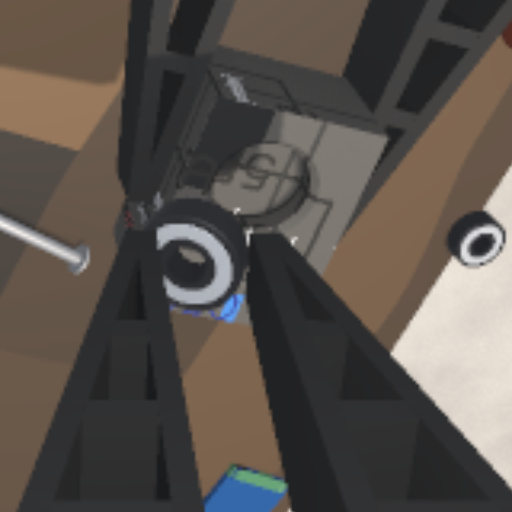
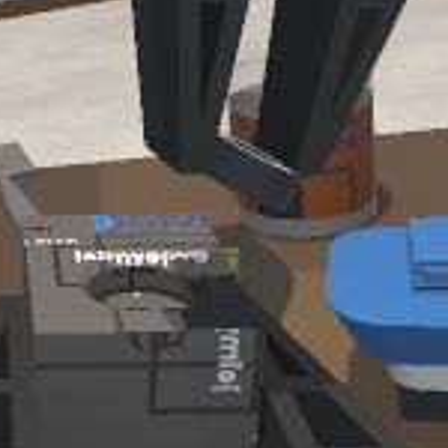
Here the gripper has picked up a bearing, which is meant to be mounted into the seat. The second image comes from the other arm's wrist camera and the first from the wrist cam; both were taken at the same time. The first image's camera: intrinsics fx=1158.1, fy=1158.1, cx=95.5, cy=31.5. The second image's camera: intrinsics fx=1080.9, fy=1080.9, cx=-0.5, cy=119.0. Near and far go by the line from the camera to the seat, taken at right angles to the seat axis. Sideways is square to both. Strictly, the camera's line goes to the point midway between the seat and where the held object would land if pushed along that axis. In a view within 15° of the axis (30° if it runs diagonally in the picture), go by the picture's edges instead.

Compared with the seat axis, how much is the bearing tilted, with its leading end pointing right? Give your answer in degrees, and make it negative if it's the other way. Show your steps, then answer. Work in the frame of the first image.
Leading end at (197, 245)
10 mm back along its center line: (178, 281)
If it were straight, that would be at (211, 286)
The difference has a component of 29.2 px left
At about 7.02 px/mm, that's 29.2 / 7.02 = 4.2 mm
Its back end leans asin(4.2 / 10) = 25° that way, so its leading end points right
Answer: 25

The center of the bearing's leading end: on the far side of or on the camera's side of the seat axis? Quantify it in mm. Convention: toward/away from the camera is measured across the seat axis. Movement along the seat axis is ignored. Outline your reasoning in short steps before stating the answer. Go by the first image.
The first image: leading end at (197, 245), seat at (263, 191)
The second image: leading end at (233, 184), seat at (143, 282)
Let g be the gap along the axis, d the offset away from the first image's camera, and s the offset to the right in the first image
s ≈ -12.8 mm
In the first image it looks 3.1 mm out along the axis: 0.59 g + 0.81 d + 0.05 s = 3.1
In the second image it looks 14.8 mm out along the axis: 0.9 g + 0.28 d - 0.33 s = 14.8
Solving: g = 13.3 mm, d = -5.1 mm
Answer: camera's side, 5.1 mm

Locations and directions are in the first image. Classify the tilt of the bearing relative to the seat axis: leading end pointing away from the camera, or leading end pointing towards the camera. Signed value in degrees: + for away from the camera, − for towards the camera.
14

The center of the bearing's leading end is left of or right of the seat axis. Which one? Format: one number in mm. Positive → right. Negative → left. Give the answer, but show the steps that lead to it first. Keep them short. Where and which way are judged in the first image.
Leading end at (197, 245), seat at (263, 191)
Gap along the axis ≈ 13.4 mm
Pushed straight in, it lands at (179, 196)
Its miss has a component of 79.7 px left
Scale that way ≈ 6.22 px/mm
Offset = 79.7 / 6.22 = 12.8 mm
Answer: -12.8
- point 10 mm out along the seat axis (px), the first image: (280, 226)
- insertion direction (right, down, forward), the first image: [-0.13, -0.42, 0.90]
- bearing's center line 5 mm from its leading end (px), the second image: (250, 153)
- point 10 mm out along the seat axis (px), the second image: (146, 218)
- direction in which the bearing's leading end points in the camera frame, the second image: [-0.45, 0.88, 0.15]
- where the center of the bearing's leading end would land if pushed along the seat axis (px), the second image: (227, 268)

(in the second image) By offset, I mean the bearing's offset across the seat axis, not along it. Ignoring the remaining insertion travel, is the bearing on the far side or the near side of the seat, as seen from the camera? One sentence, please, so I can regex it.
It is on the far side.

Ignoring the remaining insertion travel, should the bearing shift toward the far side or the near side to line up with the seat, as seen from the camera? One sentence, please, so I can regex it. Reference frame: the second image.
It should shift toward the near side.
